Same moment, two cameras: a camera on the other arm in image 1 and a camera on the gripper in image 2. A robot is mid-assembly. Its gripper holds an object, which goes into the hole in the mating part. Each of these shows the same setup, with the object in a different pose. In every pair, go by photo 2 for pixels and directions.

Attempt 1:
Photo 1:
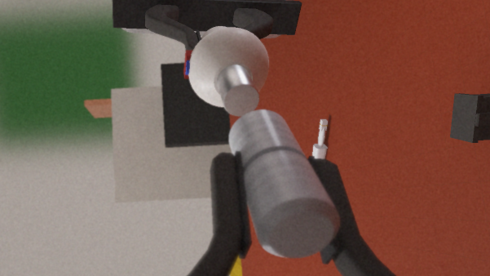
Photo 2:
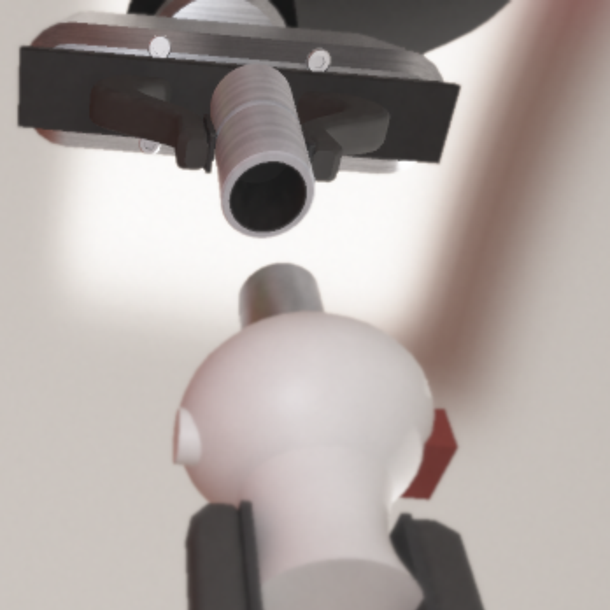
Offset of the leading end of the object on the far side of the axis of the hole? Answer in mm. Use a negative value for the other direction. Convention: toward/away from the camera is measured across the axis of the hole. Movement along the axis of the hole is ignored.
+1.4
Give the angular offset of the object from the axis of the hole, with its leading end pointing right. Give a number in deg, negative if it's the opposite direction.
0
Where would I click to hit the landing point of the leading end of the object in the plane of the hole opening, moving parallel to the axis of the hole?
(262, 208)

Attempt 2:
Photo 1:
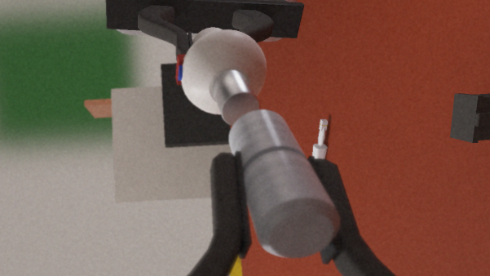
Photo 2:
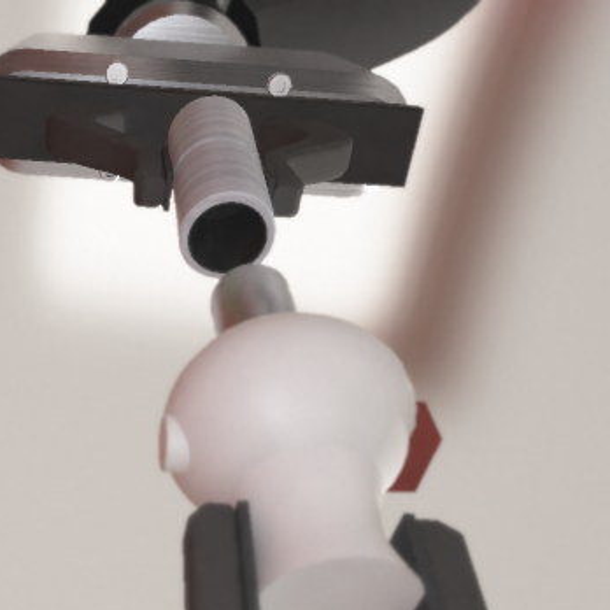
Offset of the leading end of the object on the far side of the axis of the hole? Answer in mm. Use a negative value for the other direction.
+0.8
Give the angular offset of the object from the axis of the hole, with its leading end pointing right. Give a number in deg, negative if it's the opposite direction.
-3
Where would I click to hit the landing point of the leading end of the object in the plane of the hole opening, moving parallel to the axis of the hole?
(238, 241)
